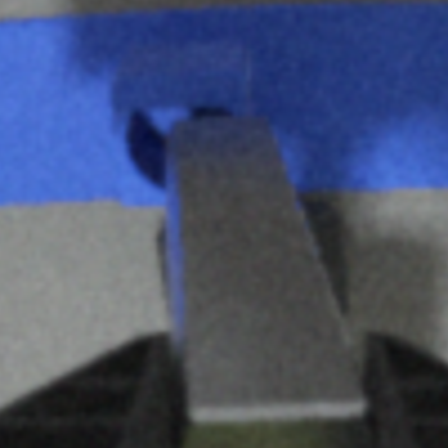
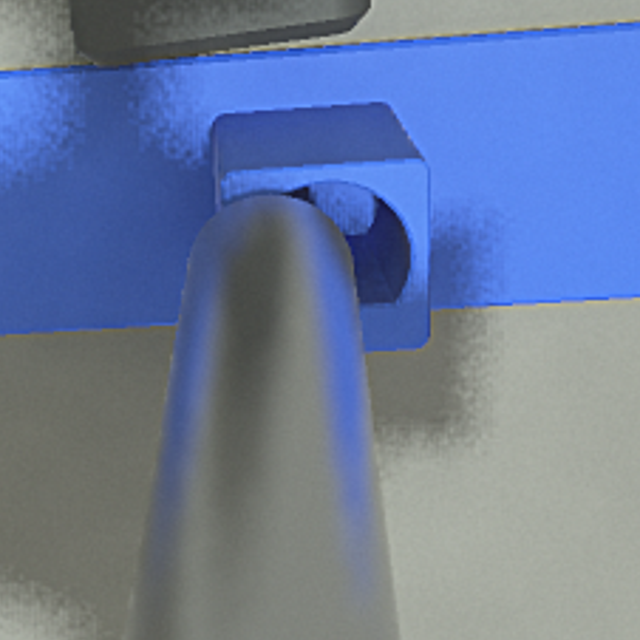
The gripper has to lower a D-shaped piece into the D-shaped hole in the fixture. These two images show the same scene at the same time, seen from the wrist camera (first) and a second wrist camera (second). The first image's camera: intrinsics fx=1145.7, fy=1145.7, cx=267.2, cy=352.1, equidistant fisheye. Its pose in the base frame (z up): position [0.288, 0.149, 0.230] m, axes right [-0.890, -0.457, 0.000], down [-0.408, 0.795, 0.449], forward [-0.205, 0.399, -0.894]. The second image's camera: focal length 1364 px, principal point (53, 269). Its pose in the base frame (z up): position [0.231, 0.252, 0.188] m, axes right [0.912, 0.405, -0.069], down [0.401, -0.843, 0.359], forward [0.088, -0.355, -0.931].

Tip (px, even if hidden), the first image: (220, 146)
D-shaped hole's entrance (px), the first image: (181, 140)
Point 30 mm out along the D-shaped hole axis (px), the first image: (168, 193)
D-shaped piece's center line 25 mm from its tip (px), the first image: (228, 187)
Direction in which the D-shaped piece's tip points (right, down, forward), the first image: [-0.09, -0.43, 0.90]
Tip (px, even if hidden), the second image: (269, 269)
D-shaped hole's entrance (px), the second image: (327, 263)
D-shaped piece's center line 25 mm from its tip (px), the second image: (267, 359)
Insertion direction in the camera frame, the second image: [0.07, -0.36, 0.93]
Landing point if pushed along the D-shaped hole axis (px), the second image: (268, 261)
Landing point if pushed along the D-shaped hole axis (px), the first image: (220, 142)
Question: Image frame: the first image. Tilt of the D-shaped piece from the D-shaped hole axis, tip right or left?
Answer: Left
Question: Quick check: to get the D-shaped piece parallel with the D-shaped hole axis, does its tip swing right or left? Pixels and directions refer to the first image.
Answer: Right
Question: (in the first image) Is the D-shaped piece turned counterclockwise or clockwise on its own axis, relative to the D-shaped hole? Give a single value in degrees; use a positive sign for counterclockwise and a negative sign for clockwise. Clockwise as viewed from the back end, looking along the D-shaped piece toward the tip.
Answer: -2.1
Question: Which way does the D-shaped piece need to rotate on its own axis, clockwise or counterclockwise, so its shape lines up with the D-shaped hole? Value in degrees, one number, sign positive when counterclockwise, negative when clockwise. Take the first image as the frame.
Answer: 2.1
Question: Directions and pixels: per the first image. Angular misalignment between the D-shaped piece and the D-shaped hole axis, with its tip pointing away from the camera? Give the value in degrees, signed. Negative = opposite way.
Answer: 1.9
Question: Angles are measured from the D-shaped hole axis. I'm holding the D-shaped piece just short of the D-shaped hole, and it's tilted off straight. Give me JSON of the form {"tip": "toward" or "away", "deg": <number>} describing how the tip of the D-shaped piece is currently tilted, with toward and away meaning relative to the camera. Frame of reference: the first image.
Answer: {"tip": "away", "deg": 1.9}
